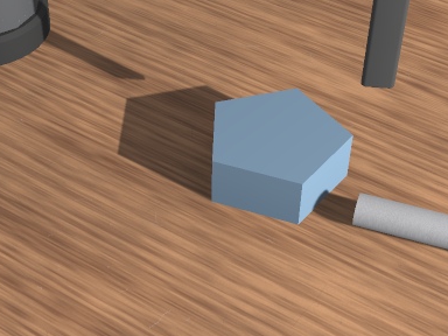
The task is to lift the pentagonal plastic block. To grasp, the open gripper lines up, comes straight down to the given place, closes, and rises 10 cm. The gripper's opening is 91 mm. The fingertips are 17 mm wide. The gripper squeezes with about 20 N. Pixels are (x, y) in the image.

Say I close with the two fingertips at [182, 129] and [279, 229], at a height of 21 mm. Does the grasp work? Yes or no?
No
